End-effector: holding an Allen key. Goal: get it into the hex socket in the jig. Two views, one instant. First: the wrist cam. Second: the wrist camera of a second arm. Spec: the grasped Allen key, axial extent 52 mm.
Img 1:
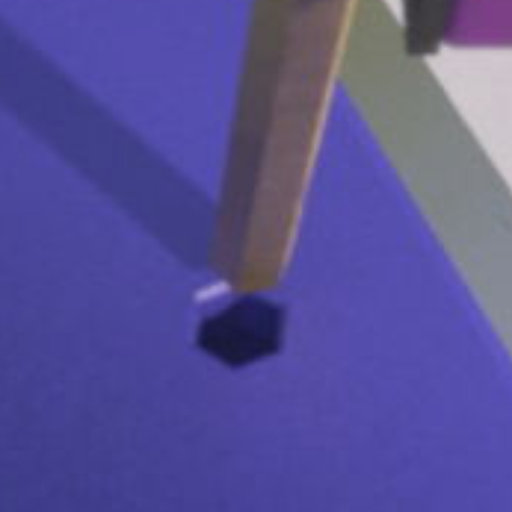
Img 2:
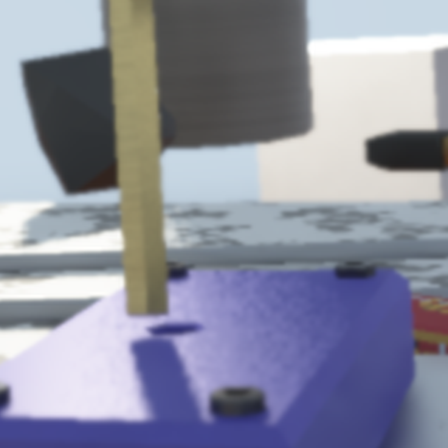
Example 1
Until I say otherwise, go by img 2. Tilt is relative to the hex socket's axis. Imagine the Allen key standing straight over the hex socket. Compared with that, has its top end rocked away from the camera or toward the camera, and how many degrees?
Away from the camera, 8 degrees.
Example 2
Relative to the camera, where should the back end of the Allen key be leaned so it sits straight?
Toward the camera
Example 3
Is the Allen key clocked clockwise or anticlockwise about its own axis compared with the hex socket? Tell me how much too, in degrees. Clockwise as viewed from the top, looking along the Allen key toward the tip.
14° clockwise
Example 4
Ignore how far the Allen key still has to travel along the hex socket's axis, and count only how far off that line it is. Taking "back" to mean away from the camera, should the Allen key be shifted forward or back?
back
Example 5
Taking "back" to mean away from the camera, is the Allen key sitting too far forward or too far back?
too far forward
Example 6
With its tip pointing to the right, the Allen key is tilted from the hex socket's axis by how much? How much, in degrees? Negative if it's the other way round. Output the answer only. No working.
-1
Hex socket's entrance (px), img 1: [237, 322]
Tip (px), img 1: [249, 260]
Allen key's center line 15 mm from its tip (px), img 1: [273, 145]
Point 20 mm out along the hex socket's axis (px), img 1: [238, 136]
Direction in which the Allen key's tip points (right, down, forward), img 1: [-0.05, 0.52, 0.85]
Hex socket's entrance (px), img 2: [174, 328]
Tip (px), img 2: [147, 315]
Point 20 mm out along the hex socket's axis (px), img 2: [162, 135]
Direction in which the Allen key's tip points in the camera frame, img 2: [0.05, 0.99, -0.09]
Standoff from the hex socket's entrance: 1.9 mm
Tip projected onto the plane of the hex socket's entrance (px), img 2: [149, 333]
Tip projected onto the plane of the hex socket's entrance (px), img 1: [248, 275]
